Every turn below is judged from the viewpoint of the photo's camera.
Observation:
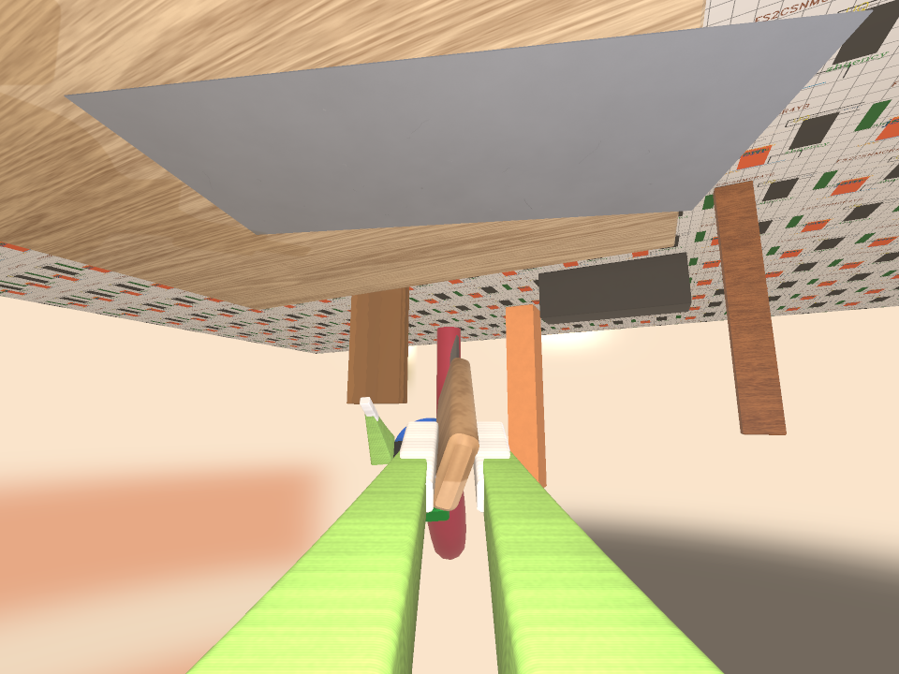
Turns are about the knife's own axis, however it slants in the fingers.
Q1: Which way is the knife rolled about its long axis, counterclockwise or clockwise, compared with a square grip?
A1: Clockwise
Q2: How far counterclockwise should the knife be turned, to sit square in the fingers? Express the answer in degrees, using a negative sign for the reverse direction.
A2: 18
